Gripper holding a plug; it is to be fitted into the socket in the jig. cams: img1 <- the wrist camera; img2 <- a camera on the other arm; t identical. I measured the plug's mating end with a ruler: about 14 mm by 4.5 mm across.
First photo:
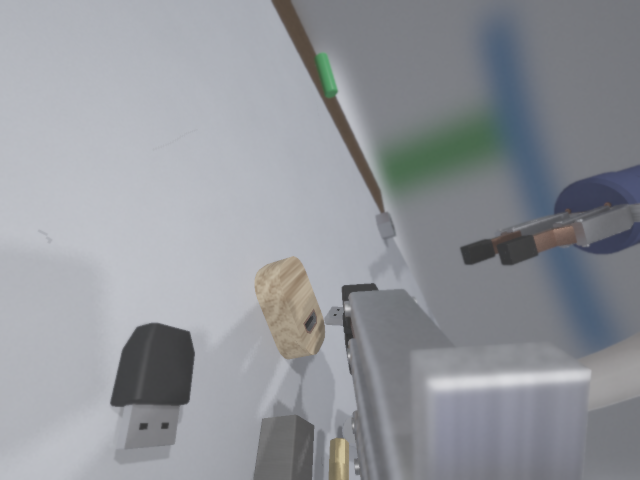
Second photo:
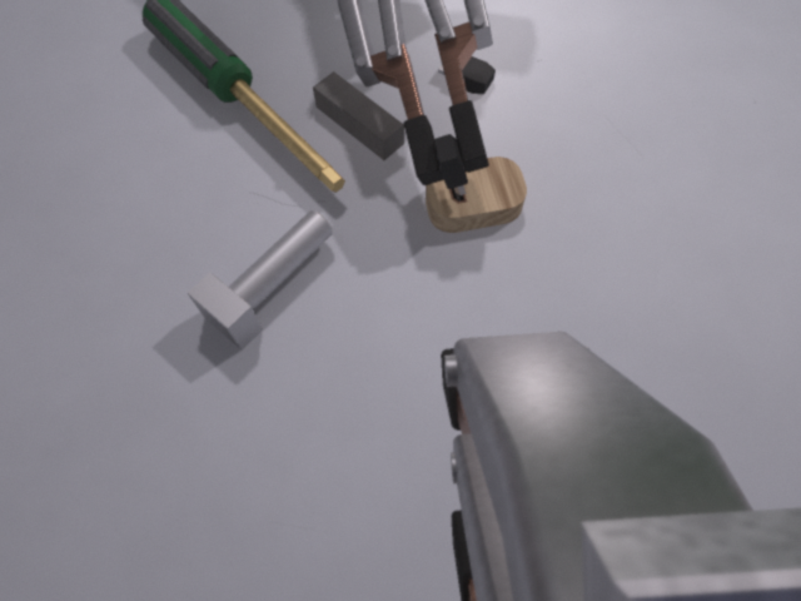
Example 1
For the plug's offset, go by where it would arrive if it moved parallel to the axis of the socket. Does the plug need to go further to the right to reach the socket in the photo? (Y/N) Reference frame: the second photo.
N

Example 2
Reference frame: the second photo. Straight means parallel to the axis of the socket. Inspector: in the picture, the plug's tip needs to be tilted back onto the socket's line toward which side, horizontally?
Left

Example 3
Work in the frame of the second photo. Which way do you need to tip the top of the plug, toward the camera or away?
away

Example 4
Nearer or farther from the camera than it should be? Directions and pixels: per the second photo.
nearer

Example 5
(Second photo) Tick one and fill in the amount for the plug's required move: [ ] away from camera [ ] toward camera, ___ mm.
Away from camera, 2.4 mm
